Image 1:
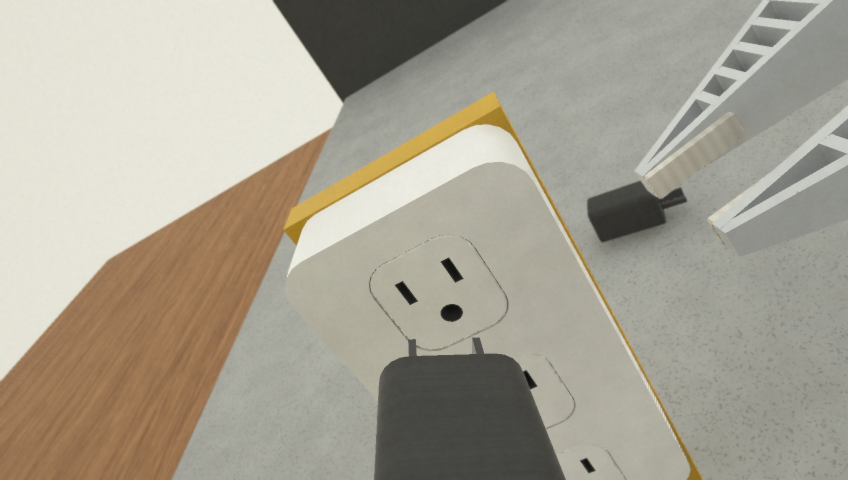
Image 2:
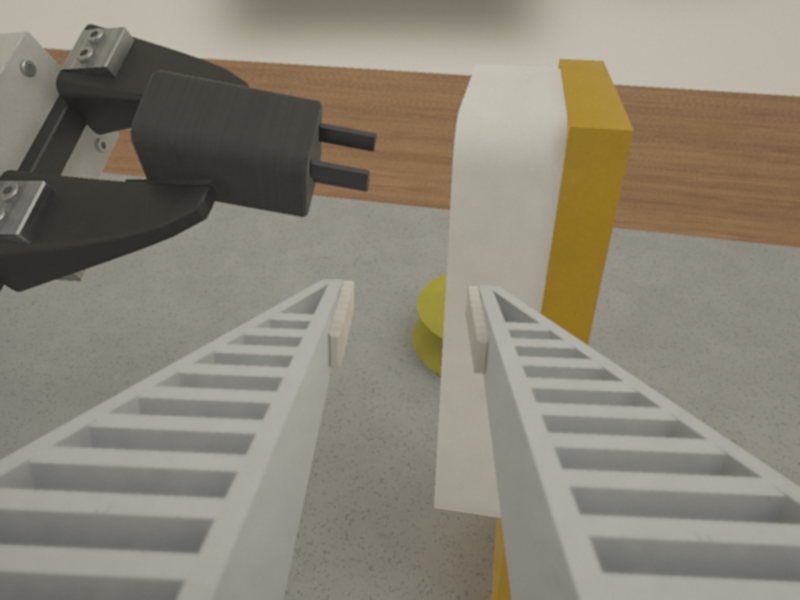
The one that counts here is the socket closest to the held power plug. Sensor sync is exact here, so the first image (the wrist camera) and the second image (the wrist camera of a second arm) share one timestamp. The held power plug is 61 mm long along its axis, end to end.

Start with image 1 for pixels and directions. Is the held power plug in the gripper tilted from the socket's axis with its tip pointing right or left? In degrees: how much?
Left, 2°
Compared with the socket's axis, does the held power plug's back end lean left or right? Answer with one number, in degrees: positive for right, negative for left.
2
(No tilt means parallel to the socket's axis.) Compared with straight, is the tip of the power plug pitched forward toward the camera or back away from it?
The tip is pitched back away from the camera.
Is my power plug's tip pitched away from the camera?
Yes.
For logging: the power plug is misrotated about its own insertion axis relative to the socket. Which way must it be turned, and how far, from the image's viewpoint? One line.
counterclockwise 31 degrees
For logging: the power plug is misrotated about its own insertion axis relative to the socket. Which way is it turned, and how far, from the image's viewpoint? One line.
clockwise 31 degrees
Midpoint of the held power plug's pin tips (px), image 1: [443, 373]
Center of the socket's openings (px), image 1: [439, 296]
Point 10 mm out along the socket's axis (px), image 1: [441, 322]
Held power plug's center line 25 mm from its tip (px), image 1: [456, 457]
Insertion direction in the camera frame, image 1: [-0.02, -0.51, 0.86]
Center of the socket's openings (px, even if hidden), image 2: [462, 179]
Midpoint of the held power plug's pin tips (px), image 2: [370, 172]
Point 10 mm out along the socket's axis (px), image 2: [426, 177]
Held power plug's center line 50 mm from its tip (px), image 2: [193, 139]
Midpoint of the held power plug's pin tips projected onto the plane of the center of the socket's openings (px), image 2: [462, 179]
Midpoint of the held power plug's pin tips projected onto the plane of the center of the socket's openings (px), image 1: [438, 297]
